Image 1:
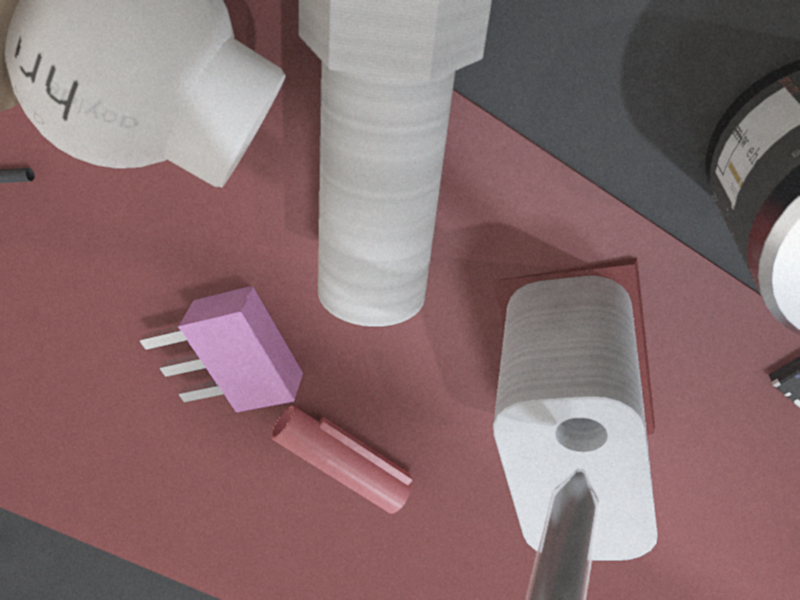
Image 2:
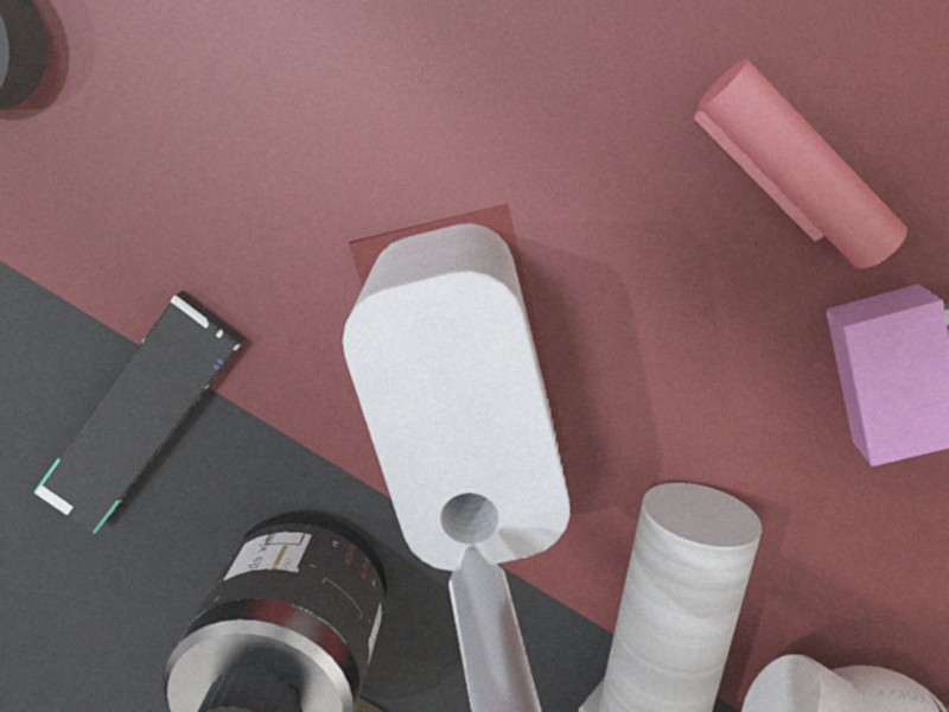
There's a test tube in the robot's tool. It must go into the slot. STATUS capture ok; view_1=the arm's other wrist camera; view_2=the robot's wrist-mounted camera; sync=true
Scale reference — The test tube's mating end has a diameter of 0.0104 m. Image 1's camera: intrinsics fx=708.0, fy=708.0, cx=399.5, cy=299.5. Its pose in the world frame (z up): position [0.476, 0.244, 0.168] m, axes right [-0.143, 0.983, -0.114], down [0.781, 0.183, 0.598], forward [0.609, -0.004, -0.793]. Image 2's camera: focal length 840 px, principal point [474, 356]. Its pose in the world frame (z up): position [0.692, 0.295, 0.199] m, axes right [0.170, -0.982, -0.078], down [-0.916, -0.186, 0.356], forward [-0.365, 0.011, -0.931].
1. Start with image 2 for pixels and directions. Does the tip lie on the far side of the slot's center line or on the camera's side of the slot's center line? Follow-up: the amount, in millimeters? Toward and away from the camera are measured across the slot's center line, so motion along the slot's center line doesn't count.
0.1 mm to the camera's side

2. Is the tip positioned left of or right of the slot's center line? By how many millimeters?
0.2 mm right

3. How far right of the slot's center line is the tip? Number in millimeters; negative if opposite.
0.2

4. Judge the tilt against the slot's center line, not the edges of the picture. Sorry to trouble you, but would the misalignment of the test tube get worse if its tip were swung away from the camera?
No

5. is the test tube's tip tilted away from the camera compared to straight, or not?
no

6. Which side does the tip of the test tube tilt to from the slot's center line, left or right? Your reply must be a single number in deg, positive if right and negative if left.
-9
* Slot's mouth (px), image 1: [581, 435]
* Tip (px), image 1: [580, 472]
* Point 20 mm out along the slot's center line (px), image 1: [582, 505]
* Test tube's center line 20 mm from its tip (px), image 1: [567, 538]
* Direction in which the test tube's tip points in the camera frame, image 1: [0.34, -0.46, 0.82]
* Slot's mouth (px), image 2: [469, 518]
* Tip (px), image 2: [469, 547]
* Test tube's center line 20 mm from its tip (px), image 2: [487, 624]
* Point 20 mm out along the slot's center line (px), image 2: [468, 575]
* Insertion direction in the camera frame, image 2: [0.00, -0.34, 0.94]
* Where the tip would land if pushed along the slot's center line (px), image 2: [470, 518]
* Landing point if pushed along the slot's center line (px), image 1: [580, 435]

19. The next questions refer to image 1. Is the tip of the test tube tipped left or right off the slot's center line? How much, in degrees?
8° right

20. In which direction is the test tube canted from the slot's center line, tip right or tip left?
Right
